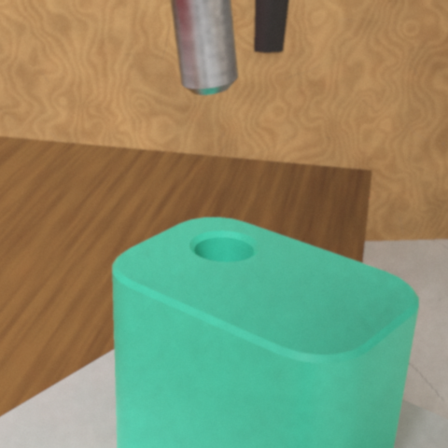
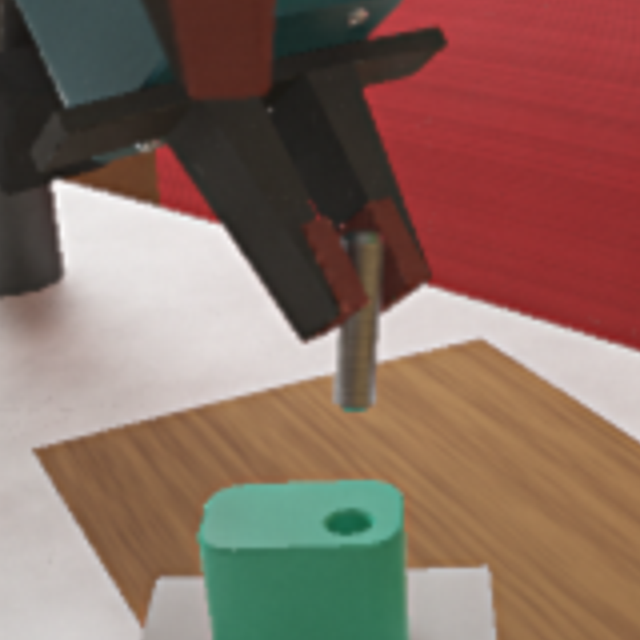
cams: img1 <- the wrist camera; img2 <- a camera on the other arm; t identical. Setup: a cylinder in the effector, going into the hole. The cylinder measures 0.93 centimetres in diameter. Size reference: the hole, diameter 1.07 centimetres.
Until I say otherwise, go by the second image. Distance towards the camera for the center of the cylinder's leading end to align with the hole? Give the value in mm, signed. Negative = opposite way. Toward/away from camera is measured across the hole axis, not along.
1.8

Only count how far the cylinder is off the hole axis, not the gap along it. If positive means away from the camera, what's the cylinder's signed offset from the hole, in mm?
+1.8 mm
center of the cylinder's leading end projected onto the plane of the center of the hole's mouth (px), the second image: [360, 517]
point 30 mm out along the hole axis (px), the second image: [340, 405]
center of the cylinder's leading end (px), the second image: [353, 407]

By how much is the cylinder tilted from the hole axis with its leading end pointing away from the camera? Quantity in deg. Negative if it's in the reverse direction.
-5.3

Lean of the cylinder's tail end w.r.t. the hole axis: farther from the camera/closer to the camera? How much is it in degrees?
5.3 degrees farther
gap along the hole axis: 28.3 mm
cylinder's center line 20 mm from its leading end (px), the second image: [358, 322]

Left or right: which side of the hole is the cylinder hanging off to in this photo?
right
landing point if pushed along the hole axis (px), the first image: [205, 245]
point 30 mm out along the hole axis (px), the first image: [232, 78]

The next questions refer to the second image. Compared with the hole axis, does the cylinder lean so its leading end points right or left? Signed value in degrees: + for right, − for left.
-6.5
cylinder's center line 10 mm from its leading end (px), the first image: [203, 26]
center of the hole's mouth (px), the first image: [224, 245]
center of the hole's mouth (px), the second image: [348, 521]
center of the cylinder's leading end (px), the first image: [210, 88]
